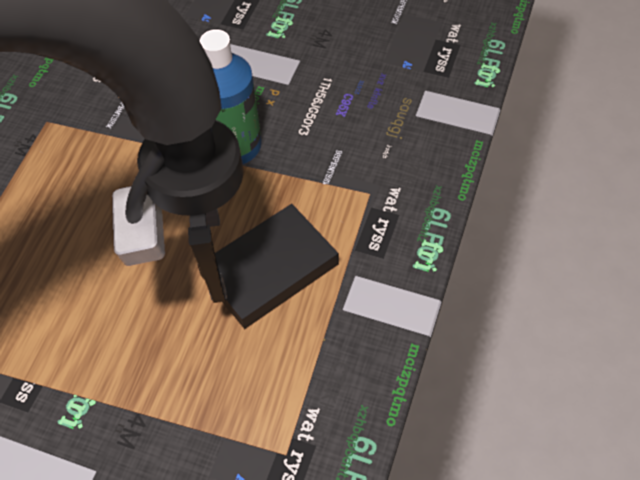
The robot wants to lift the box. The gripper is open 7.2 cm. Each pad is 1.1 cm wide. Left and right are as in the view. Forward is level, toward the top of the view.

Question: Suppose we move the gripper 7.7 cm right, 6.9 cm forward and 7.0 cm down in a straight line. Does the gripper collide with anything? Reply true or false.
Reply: true
